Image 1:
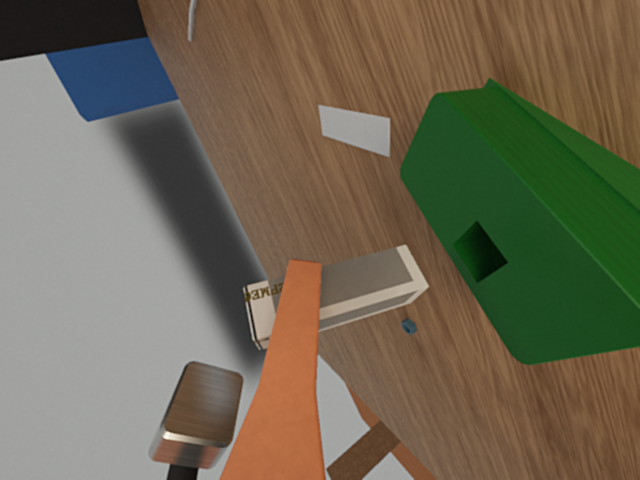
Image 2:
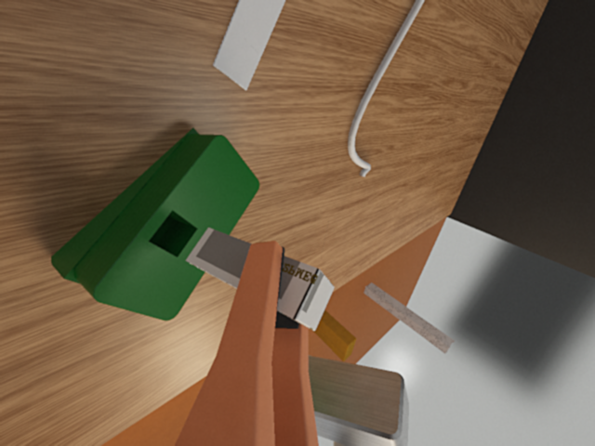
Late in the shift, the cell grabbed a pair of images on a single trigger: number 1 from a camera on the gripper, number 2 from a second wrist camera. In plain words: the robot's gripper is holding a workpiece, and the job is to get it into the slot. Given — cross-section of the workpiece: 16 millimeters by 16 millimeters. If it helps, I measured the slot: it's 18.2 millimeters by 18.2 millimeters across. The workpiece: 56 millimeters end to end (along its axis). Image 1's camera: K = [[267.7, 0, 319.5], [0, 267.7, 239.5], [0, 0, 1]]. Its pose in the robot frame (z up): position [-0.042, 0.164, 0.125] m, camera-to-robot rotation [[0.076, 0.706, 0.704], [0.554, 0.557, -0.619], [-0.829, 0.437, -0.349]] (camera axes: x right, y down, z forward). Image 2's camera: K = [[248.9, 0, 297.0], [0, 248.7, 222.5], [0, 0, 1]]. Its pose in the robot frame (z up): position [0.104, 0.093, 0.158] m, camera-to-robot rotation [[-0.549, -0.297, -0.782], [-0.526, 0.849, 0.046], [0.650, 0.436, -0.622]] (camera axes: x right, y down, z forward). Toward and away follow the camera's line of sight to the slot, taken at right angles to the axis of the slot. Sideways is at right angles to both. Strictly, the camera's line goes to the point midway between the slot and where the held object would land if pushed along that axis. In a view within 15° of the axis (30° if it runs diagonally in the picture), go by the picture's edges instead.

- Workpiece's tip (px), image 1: (409, 274)
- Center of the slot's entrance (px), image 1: (477, 252)
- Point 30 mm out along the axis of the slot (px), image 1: (408, 272)
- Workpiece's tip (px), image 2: (209, 251)
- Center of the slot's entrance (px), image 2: (175, 234)
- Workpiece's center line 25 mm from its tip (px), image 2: (249, 270)
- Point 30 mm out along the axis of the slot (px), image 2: (211, 250)
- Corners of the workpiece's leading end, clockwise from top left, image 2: (207, 227), (230, 244), (210, 274), (185, 260)
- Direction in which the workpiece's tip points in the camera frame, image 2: [-0.80, -0.22, 0.55]
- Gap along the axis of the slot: 0.030 m
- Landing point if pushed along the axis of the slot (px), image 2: (173, 235)
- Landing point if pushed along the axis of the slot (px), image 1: (477, 255)
